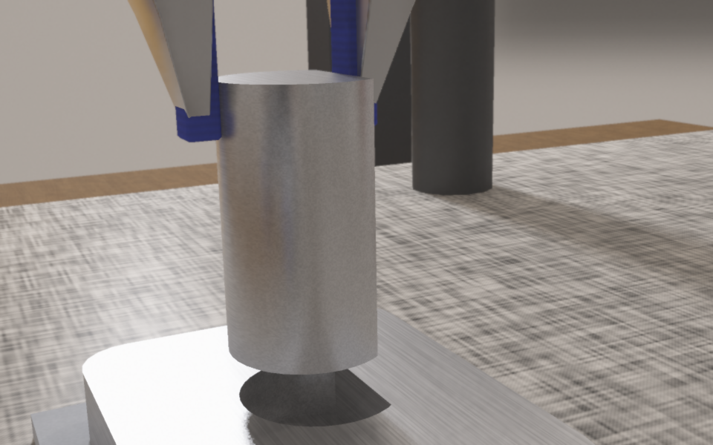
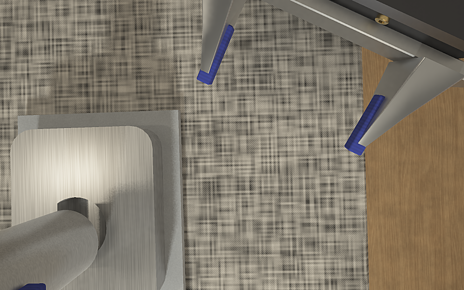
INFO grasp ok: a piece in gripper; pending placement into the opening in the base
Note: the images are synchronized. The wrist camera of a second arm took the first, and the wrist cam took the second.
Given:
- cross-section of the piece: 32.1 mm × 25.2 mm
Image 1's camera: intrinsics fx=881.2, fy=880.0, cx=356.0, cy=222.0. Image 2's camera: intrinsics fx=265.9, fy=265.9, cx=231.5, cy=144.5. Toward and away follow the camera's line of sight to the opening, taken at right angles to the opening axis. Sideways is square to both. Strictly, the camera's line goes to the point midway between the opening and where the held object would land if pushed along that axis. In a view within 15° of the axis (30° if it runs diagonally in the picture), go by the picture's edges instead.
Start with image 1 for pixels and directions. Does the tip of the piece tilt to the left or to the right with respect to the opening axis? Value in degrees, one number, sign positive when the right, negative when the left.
0

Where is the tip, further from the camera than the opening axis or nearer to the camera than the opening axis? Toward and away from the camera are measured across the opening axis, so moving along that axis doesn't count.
further

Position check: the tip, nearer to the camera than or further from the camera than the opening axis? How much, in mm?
further, 3.9 mm
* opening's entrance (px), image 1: (319, 388)
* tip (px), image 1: (307, 342)
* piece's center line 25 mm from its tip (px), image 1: (303, 222)
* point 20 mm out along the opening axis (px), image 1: (316, 294)
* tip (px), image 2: (65, 243)
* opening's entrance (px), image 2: (75, 228)
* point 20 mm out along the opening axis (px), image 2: (47, 242)
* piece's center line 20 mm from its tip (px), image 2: (33, 260)
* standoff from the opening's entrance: 8.6 mm
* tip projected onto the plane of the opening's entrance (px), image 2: (76, 237)
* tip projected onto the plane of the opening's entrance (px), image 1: (309, 381)
